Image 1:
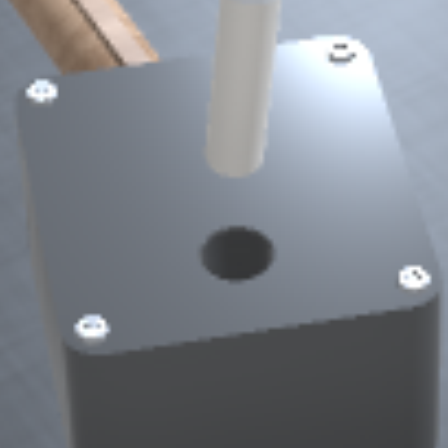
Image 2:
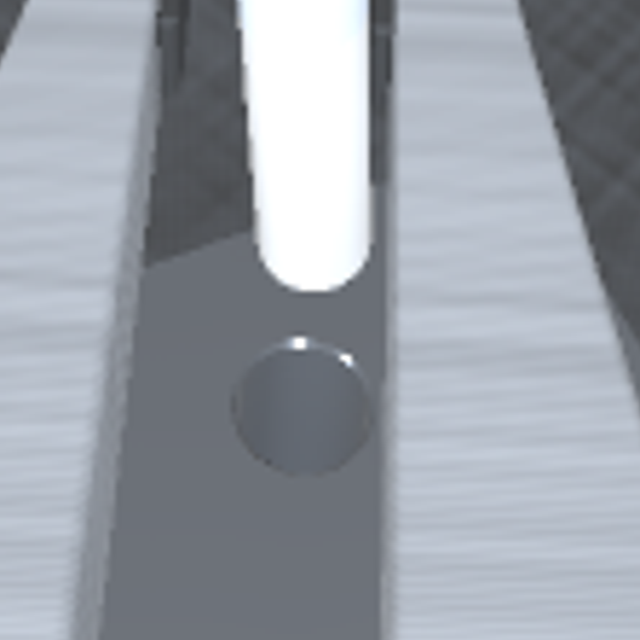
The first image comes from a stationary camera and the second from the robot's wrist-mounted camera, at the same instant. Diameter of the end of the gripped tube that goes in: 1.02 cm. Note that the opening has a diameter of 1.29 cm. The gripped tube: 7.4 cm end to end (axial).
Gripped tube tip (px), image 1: x=233, y=160
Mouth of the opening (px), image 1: x=236, y=253
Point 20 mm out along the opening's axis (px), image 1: x=233, y=170
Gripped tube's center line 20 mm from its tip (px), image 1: x=243, y=66
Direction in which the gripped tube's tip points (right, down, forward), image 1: [-0.09, 0.75, 0.66]
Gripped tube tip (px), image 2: x=314, y=242
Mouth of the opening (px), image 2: x=303, y=405
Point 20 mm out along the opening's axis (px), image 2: x=317, y=279
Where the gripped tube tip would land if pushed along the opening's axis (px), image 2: x=298, y=393
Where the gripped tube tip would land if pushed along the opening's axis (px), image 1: x=237, y=258

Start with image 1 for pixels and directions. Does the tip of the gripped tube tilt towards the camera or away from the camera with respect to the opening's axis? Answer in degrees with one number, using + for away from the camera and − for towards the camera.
-4

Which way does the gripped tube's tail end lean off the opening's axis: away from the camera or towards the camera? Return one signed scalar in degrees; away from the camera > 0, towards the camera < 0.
4

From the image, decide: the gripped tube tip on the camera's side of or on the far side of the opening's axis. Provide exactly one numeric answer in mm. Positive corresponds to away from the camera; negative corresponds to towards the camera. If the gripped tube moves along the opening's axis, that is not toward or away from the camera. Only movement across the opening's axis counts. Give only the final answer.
-1.3

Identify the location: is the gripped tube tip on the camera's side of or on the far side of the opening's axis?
Camera's side

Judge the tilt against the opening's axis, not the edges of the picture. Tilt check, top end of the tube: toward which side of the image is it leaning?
Right
